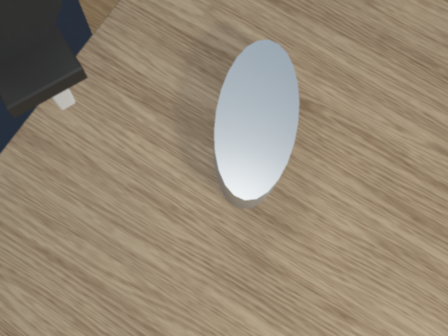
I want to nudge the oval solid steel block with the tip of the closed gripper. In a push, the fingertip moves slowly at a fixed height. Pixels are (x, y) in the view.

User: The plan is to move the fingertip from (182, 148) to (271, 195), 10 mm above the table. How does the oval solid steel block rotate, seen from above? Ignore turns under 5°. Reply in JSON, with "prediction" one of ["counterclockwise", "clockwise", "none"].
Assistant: {"prediction": "counterclockwise"}
